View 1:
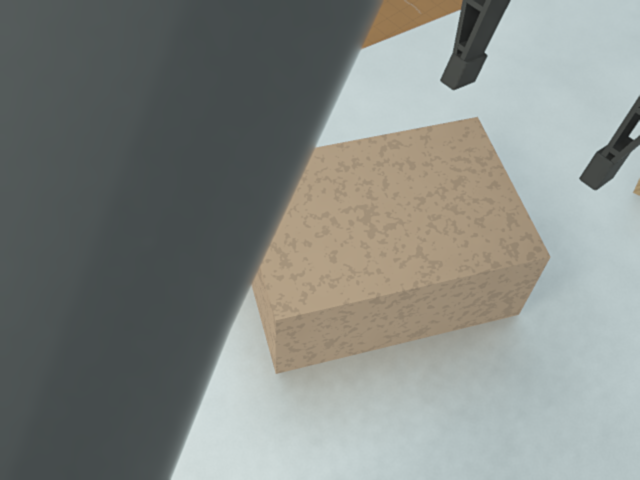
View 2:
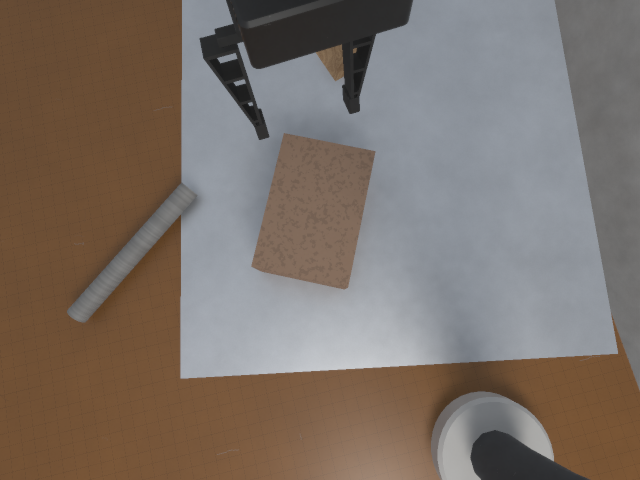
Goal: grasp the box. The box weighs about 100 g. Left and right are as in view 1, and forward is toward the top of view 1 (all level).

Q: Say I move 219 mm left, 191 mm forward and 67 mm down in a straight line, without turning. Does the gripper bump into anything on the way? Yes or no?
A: Yes
